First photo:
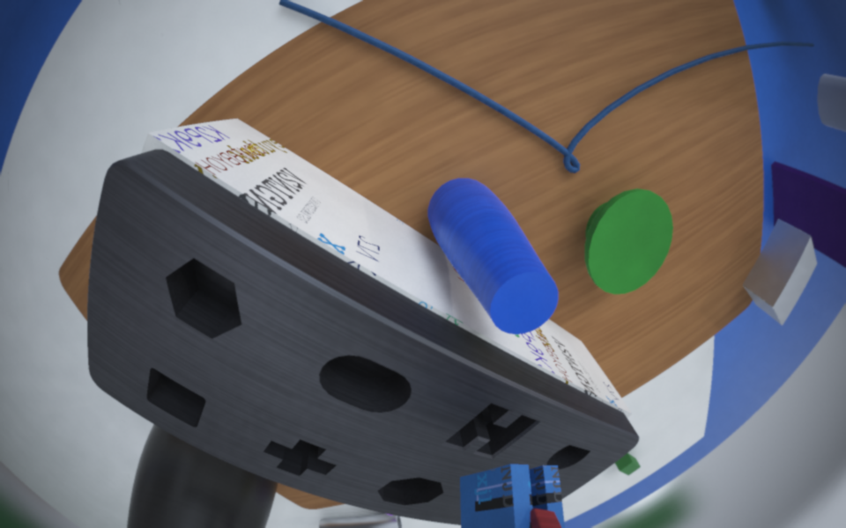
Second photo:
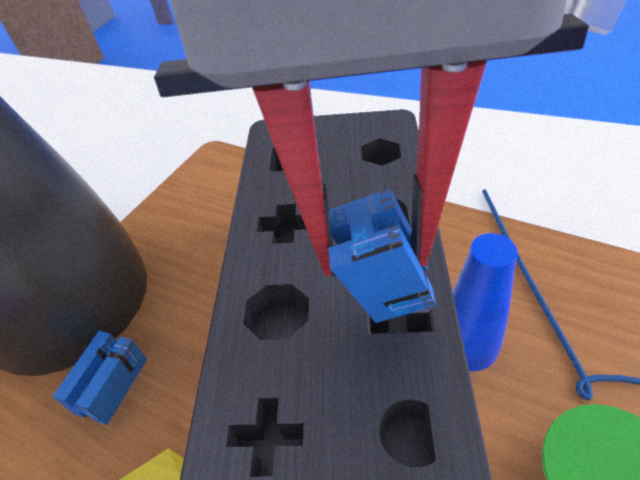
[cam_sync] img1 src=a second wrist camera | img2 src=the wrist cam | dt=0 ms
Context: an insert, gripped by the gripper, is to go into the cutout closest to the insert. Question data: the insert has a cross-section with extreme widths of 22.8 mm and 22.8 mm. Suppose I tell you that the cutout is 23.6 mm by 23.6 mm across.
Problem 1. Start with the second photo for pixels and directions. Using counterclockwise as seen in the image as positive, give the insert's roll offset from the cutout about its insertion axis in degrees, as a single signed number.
4

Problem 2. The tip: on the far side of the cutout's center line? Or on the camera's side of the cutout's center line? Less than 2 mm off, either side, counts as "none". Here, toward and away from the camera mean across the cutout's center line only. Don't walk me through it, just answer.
Camera's side

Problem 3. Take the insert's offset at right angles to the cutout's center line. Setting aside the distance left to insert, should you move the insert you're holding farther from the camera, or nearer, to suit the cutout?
Farther

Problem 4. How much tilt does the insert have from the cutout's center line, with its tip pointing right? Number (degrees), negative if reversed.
18

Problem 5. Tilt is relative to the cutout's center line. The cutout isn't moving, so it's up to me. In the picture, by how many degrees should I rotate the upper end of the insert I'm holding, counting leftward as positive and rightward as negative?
-18°

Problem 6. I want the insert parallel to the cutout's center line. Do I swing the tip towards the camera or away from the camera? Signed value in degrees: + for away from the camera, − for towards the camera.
-9

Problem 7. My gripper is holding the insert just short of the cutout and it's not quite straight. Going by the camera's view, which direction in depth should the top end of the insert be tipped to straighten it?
Away from the camera
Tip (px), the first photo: [509, 472]
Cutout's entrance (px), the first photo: [492, 434]
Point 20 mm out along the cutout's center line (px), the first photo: [506, 481]
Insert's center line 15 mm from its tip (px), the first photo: [512, 516]
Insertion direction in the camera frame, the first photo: [-0.10, -0.43, 0.90]
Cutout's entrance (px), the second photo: [398, 305]
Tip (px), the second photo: [400, 287]
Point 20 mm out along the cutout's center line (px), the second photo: [399, 274]
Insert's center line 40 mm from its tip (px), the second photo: [361, 228]
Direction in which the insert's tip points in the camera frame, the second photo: [0.42, 0.52, 0.75]
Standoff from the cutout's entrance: 15.9 mm
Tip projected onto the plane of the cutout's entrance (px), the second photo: [398, 311]
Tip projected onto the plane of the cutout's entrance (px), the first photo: [497, 435]

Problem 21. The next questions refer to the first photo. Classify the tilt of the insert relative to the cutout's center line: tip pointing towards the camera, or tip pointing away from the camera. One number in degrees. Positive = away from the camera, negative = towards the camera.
-17

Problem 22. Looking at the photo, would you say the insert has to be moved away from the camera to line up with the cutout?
No

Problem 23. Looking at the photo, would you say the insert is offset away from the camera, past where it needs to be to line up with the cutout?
Yes
